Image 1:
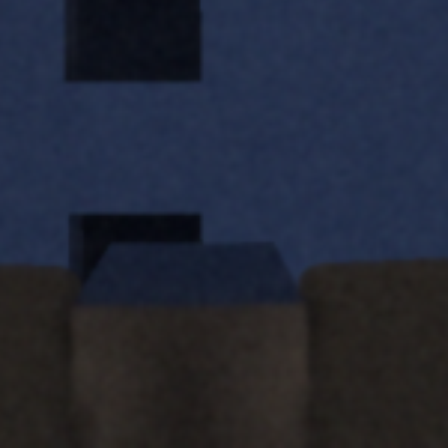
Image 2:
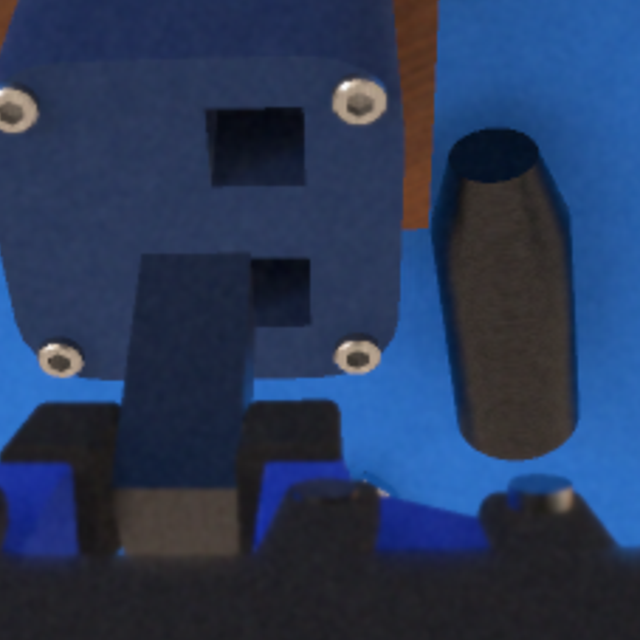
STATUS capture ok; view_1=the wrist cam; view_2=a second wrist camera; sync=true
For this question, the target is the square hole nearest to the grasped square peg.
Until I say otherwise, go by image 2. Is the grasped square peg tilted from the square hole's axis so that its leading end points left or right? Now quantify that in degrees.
0 deg

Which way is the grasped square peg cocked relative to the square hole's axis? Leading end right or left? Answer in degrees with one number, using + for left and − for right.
0

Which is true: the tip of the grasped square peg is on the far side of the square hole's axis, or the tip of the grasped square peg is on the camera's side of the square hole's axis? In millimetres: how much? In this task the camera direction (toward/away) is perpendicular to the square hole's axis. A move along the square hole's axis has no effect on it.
far side, 0.7 mm

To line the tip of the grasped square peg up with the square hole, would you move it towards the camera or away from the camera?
towards

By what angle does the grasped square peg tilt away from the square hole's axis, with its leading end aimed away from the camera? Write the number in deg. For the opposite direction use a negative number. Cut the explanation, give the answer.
0
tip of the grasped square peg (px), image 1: [194, 321]
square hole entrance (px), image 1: [136, 278]
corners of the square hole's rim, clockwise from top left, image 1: [68, 213], [201, 213], [204, 342], [71, 342]
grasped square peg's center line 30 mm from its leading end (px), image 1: [192, 412]
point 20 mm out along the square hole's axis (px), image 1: [124, 311]
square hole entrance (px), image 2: [256, 147]
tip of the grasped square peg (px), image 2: [199, 293]
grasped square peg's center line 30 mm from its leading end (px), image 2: [181, 518]
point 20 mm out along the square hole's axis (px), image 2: [250, 257]
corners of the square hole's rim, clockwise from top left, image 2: [204, 109], [303, 107], [305, 185], [210, 186]
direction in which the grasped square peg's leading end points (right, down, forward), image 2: [-0.02, -0.70, 0.72]
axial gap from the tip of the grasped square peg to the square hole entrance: 25.7 mm
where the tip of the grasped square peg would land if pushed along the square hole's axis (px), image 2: [213, 149]
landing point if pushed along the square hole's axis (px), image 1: [195, 277]

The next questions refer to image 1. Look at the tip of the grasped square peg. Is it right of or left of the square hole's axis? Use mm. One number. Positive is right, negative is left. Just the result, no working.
5.1
